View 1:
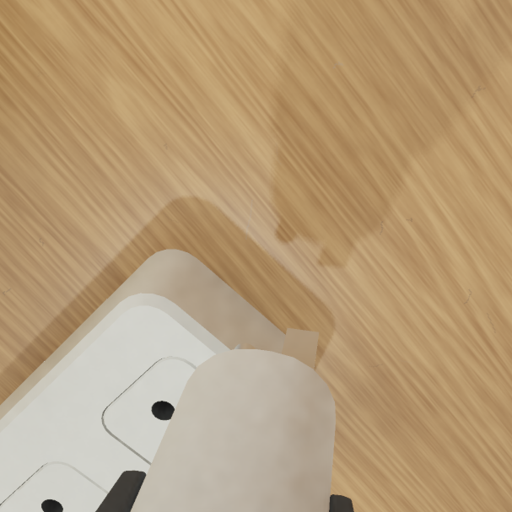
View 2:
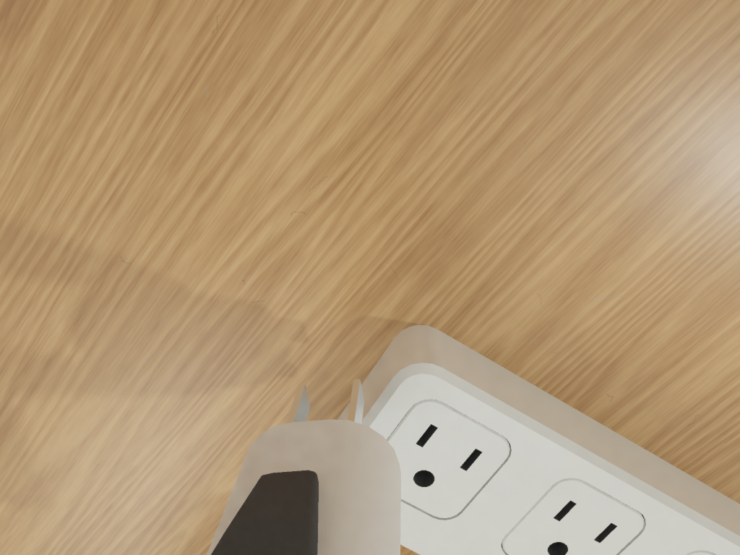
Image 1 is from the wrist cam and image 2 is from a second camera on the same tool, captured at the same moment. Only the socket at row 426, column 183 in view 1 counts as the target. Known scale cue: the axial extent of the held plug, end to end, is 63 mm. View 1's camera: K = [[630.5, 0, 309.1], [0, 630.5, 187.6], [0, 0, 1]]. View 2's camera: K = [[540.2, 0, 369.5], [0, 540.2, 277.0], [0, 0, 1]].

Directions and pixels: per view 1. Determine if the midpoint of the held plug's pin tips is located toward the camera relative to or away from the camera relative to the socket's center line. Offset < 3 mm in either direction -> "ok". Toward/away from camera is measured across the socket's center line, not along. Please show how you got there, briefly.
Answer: View 1: tip at (274, 355), socket at (183, 426)
View 2: tip at (335, 410), socket at (437, 462)
Let g be the gap along the axis, d the offset away from view 1's camera, and s the offset to the right in view 1
s ≈ 14.4 mm
In view 1 it looks -17.6 mm out along the axis: 0.69 g + 0.73 d - 0.05 s = -17.6
In view 2 it looks -22.4 mm across the axis (right is positive): 0.99 d + 0.14 s = -22.4
Solving: g = 1.6 mm, d = -24.7 mm
Final answer: Toward

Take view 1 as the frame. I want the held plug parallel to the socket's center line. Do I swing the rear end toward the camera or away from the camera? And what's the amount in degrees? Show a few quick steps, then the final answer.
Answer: If it were straight, the held plug would be seen about 36° from end-on
It's seen about 35° from end-on
Its rear end leans 36 - 35 = 1° toward the camera, so its tip points away from the camera
Final answer: Away, 1 degree

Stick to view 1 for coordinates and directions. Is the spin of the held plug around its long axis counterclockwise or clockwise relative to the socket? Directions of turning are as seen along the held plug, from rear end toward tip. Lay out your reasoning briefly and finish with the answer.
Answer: Across its tip, its midline runs from (234, 350) to (315, 361)
Matched to the socket, that would run from (245, 329) to (303, 381)
So it's rolled about 39° counterclockwise
Final answer: Counterclockwise

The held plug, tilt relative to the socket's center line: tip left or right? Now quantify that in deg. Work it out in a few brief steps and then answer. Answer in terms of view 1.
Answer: Tip at (274, 355)
30 mm back along its center line: (247, 467)
If it were straight, that would be at (254, 470)
The difference has a component of 7.3 px left
At about 6.38 px/mm, that's 7.3 / 6.38 = 1.1 mm
Its rear end leans asin(1.1 / 30) = 2° that way, so its tip points right
Final answer: Right, 2 degrees
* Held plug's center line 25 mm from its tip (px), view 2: (319, 491)
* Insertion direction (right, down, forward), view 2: [0.05, -0.35, 0.94]
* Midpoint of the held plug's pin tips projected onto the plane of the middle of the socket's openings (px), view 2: (336, 406)
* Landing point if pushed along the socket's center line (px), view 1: (275, 351)

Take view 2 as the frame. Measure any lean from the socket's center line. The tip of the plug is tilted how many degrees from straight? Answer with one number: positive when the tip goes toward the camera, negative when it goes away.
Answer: +2°

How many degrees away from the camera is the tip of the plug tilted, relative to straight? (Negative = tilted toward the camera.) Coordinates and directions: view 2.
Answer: -2°

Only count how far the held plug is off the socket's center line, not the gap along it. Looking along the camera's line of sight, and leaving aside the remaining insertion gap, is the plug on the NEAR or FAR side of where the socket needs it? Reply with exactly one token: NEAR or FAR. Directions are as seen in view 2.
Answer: NEAR
